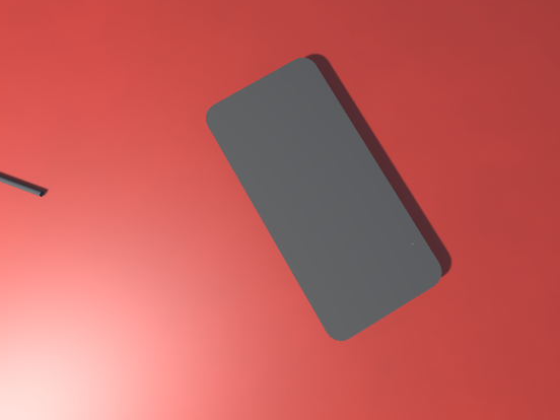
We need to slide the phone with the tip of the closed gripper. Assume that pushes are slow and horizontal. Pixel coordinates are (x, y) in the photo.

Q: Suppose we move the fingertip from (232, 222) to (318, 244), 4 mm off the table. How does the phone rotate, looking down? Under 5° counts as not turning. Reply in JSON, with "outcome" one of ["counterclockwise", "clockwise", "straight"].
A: {"outcome": "counterclockwise"}
